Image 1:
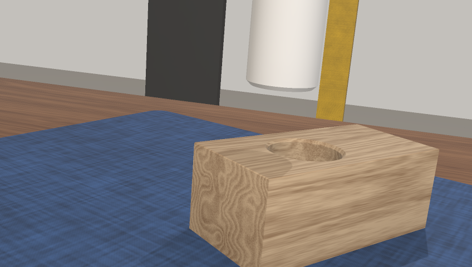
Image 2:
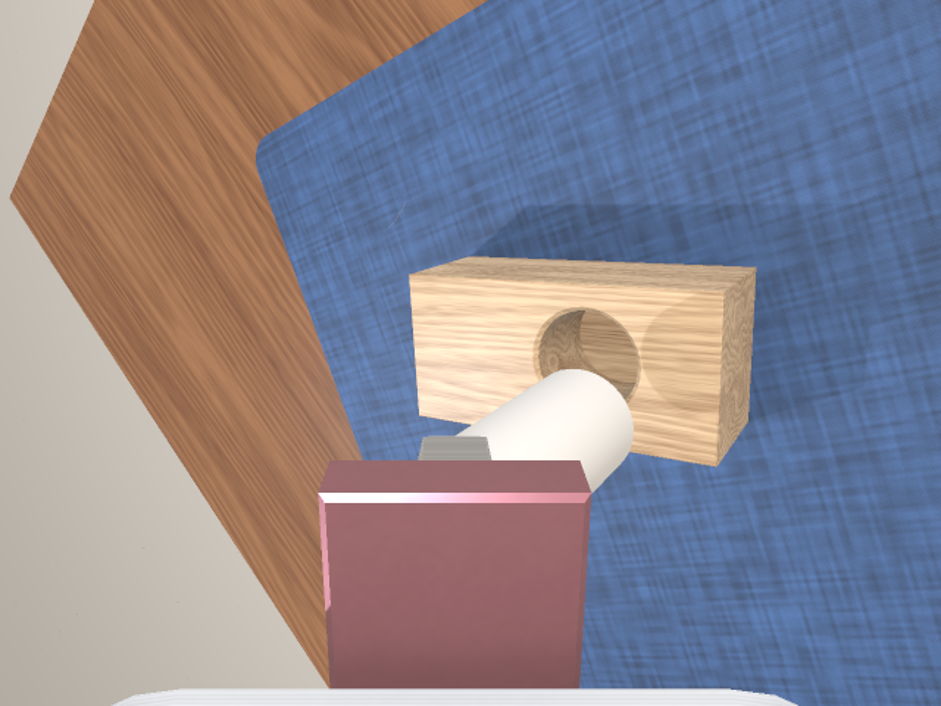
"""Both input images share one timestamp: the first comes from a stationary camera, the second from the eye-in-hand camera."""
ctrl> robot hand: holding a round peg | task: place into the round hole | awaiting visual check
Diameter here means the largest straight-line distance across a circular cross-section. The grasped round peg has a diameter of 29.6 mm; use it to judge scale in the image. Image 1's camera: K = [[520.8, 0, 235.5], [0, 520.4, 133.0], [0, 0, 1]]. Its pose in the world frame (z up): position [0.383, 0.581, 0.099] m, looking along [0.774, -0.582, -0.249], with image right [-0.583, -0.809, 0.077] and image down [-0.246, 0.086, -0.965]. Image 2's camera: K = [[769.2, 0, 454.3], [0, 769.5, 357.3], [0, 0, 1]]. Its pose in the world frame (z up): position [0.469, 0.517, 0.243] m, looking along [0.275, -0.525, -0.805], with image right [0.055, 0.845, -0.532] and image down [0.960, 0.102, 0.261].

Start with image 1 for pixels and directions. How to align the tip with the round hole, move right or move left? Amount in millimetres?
Right, 12.5 mm
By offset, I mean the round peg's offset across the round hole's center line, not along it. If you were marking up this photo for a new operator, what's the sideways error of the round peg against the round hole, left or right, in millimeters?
Left, 12.5 mm
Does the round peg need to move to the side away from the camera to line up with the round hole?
Yes
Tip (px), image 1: (281, 86)
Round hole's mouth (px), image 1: (304, 149)
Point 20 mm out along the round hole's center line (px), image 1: (310, 102)
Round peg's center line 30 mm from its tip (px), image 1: (288, 11)
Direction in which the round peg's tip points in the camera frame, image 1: [-0.08, 0.97, 0.25]
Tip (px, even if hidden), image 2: (581, 420)
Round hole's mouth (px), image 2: (584, 363)
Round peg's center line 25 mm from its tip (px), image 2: (540, 455)
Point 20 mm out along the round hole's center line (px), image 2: (555, 383)
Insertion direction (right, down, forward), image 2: [0.53, -0.26, 0.81]
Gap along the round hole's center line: 26.1 mm
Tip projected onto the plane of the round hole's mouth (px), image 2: (617, 391)
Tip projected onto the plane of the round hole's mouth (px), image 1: (275, 146)
